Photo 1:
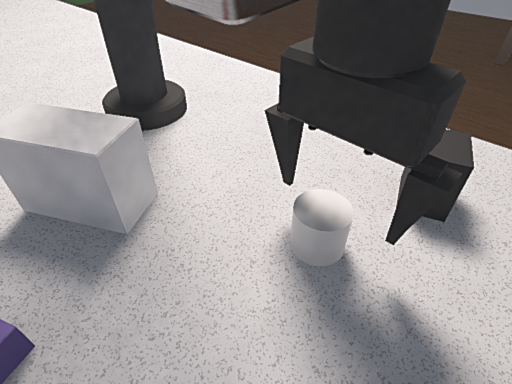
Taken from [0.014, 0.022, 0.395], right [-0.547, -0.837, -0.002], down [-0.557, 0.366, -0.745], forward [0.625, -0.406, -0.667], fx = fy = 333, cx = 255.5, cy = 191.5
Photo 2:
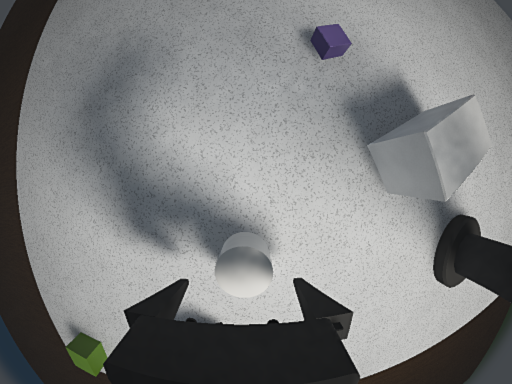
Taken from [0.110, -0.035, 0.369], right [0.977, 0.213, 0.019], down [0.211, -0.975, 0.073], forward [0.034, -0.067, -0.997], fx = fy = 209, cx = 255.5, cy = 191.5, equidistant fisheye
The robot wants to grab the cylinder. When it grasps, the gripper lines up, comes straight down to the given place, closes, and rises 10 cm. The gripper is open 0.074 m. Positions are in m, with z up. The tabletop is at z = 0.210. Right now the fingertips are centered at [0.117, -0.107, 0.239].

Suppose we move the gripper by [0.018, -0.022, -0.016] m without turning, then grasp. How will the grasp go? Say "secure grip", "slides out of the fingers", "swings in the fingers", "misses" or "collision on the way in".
misses

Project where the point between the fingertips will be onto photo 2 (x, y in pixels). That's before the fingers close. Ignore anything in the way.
[257, 299]

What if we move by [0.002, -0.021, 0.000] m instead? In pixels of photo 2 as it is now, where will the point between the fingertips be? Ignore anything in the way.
[237, 306]

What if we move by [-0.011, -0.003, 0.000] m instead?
[224, 283]
